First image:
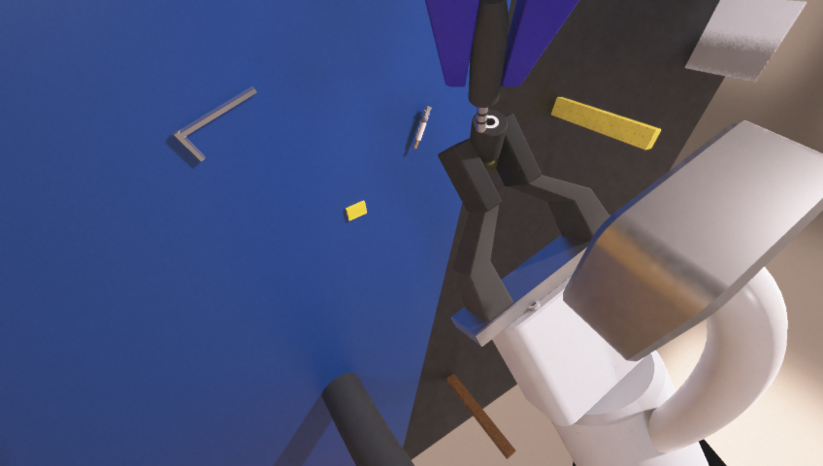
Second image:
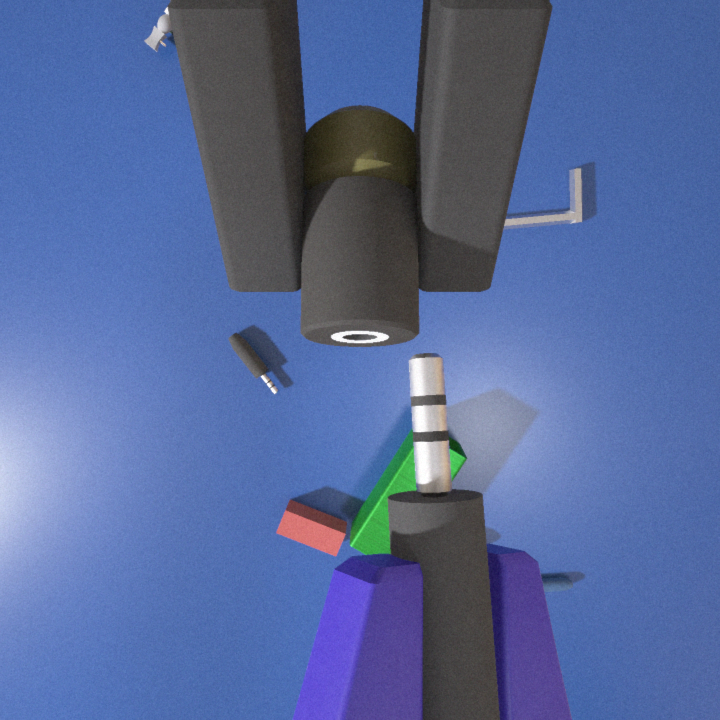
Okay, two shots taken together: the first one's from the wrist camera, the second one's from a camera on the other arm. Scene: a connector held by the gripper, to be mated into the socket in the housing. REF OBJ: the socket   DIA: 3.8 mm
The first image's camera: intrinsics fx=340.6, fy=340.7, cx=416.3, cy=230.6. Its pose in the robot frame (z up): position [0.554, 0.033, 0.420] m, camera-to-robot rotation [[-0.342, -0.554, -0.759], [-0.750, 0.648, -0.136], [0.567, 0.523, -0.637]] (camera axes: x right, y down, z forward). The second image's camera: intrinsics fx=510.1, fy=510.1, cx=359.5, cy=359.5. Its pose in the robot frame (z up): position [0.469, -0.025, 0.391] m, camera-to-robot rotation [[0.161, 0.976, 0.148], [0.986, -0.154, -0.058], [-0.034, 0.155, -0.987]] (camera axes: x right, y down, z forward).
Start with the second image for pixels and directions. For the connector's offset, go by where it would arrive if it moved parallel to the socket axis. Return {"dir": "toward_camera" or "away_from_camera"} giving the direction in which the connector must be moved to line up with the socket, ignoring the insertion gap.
{"dir": "away_from_camera"}
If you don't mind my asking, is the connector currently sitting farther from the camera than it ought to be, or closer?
closer
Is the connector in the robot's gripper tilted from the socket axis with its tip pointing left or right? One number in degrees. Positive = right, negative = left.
-3
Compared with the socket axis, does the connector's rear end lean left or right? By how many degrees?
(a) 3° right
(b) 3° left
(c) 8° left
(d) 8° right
a
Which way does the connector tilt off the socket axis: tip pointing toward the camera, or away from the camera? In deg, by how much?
Toward, 2°
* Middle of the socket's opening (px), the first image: x=489, y=121
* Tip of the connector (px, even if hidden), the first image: x=480, y=129
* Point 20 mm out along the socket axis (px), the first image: x=499, y=72
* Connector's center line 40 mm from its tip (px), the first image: x=491, y=9
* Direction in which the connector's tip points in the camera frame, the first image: [0.10, 0.45, 0.89]
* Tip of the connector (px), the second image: x=425, y=354
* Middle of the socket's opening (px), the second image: x=359, y=337
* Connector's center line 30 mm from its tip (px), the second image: x=445, y=668
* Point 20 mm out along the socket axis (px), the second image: x=359, y=531
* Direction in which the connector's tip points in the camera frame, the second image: [-0.05, -0.99, 0.12]
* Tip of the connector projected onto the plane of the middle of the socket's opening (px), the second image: x=425, y=332
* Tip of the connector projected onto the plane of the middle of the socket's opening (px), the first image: x=479, y=134
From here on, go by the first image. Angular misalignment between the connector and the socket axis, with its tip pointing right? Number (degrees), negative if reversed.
+3
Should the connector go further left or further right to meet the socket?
right
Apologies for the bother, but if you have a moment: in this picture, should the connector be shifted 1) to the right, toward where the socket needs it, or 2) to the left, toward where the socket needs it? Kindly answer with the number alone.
1
